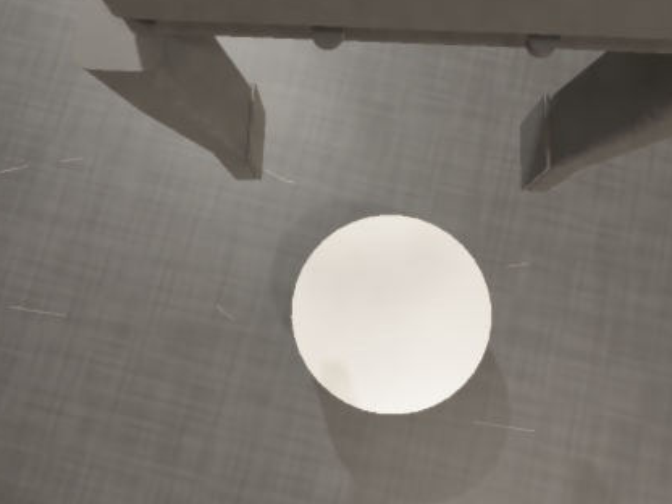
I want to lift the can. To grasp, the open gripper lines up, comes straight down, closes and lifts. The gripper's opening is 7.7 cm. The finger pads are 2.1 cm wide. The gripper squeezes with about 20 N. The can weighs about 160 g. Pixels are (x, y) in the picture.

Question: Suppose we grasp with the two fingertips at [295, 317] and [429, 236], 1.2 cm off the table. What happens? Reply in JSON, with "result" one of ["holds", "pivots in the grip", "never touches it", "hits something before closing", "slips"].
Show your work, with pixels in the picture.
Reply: Way in: a finger hits the can at [450, 235].
Answer: {"result": "hits something before closing"}
